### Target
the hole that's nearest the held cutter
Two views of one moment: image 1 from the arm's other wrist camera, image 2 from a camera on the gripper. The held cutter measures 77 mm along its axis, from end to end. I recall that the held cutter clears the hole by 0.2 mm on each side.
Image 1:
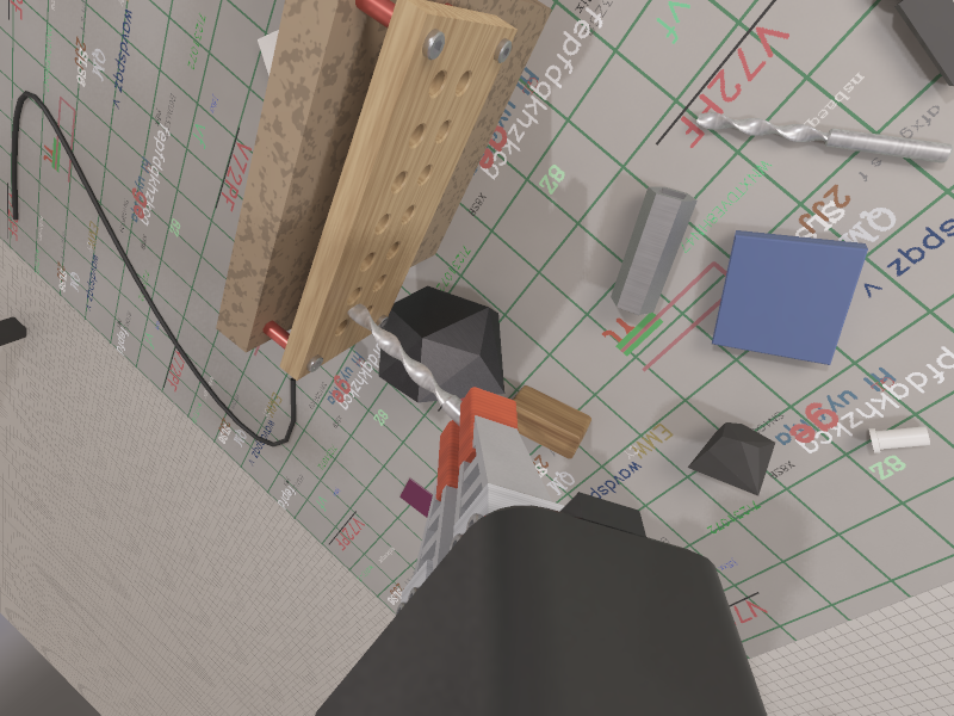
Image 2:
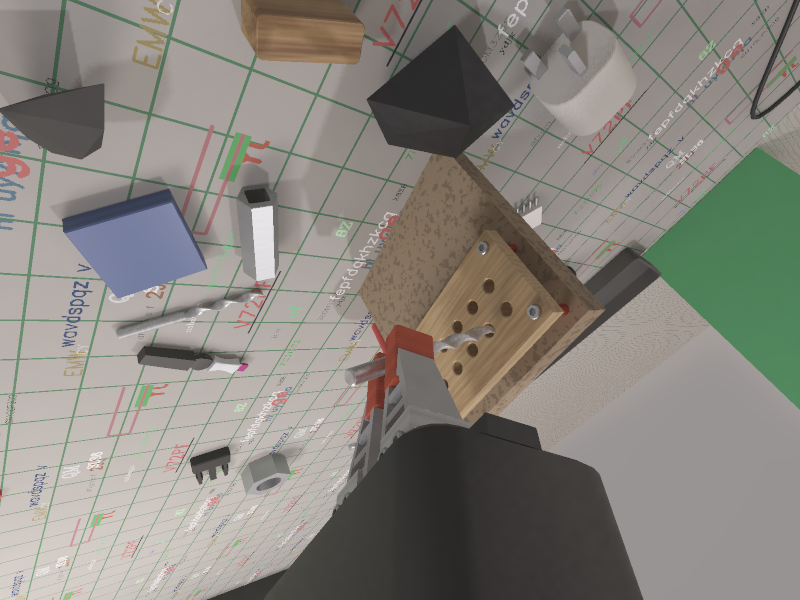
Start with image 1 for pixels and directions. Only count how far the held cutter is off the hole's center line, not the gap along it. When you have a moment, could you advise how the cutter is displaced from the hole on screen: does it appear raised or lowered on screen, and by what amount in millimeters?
Lowered, 3 mm

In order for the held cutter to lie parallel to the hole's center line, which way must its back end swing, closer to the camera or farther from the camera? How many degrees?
Farther, 7.4°

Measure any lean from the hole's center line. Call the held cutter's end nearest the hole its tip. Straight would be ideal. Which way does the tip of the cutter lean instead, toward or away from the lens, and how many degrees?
Away from the lens, 7.4°

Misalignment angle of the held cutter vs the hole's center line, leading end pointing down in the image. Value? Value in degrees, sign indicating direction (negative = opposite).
-6.5
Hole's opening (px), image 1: [354, 296]
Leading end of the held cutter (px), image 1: [354, 308]
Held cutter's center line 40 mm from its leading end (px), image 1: [442, 395]
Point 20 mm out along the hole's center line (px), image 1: [404, 334]
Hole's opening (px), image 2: [488, 330]
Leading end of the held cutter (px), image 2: [490, 329]
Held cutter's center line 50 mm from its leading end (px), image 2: [409, 357]
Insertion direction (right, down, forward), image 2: [0.79, -0.03, 0.61]
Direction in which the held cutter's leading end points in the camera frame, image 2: [0.70, -0.15, 0.70]
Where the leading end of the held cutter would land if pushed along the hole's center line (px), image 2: [493, 328]
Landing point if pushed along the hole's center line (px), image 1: [349, 304]
